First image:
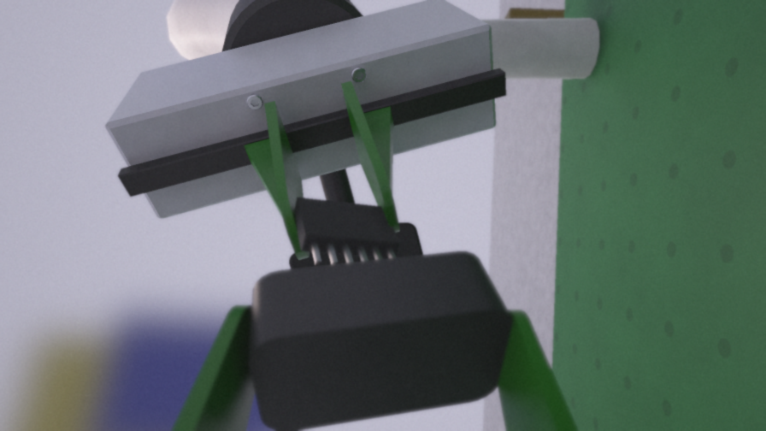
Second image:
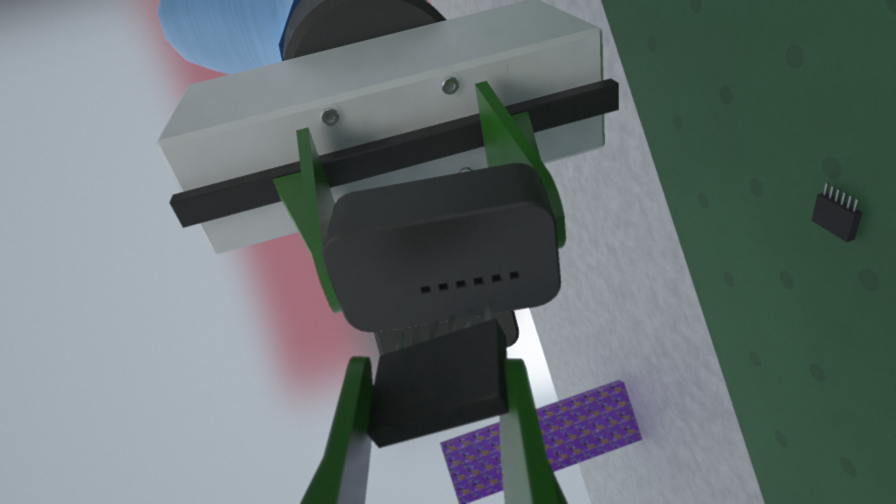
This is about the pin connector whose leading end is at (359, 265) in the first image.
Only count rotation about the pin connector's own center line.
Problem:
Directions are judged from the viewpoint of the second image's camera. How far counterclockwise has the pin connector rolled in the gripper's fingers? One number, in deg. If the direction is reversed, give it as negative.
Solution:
27
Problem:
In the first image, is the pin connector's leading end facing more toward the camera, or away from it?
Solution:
Toward
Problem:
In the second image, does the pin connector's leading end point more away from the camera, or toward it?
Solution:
Away
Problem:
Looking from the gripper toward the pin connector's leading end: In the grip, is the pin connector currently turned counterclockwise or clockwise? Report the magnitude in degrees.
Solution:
27° counterclockwise
